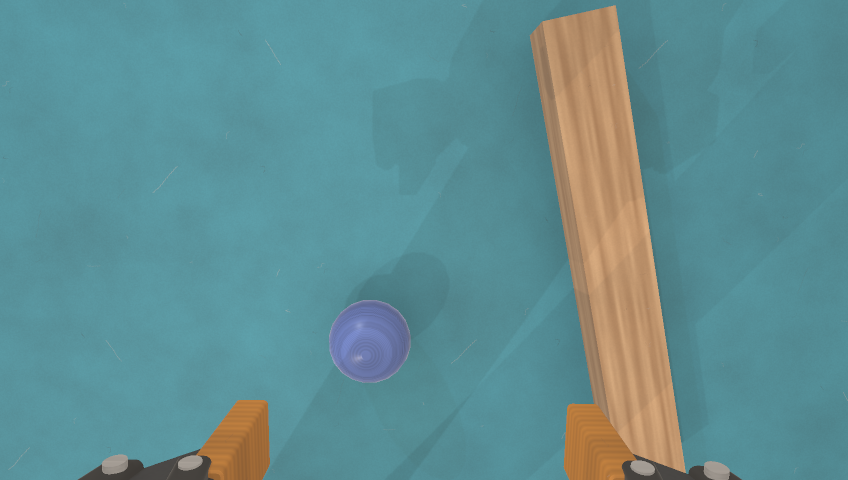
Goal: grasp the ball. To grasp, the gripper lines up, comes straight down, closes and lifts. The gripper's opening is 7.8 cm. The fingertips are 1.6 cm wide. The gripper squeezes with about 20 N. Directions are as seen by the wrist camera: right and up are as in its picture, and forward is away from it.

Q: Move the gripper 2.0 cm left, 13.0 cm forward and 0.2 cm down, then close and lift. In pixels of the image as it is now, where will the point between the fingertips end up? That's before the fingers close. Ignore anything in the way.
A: [380, 345]

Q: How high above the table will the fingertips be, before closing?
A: 1.7 cm

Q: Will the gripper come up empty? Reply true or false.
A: false

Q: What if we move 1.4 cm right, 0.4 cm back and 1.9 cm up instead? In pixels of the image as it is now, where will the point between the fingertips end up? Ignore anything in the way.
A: [473, 365]

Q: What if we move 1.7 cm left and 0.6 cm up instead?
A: [354, 410]

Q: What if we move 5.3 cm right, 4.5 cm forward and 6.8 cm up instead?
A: [571, 192]

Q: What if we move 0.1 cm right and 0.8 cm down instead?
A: [420, 465]
